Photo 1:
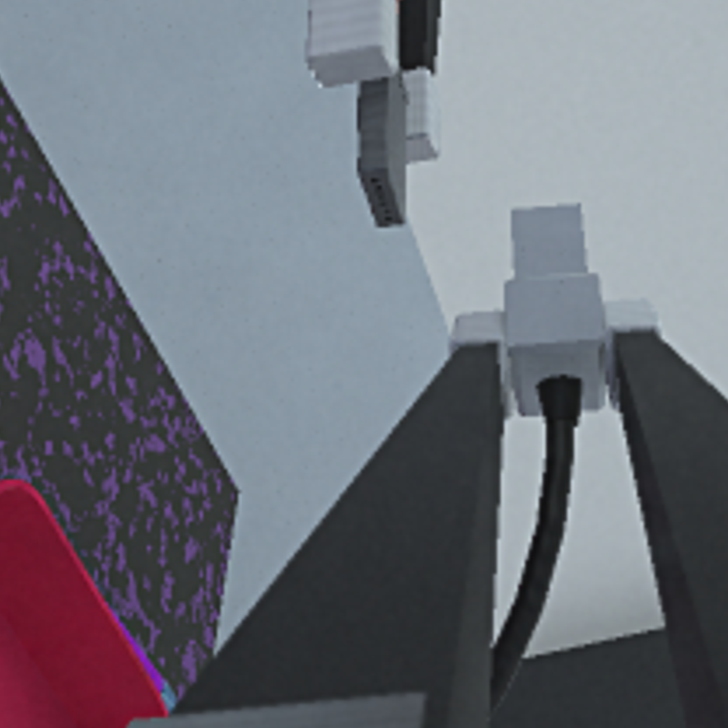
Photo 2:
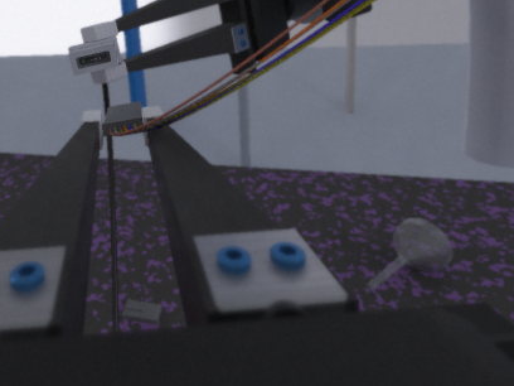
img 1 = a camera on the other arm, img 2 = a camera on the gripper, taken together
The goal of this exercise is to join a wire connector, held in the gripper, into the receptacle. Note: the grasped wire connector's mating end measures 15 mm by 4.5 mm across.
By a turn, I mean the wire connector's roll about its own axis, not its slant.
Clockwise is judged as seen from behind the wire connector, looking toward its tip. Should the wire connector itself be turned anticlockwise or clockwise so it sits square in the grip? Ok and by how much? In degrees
Clockwise, 8 degrees

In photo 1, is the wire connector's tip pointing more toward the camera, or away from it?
Toward

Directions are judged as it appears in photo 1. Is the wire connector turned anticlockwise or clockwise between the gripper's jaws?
Clockwise

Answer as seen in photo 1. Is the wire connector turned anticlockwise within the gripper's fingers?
No

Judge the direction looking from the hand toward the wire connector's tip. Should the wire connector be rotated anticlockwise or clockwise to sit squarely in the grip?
Clockwise
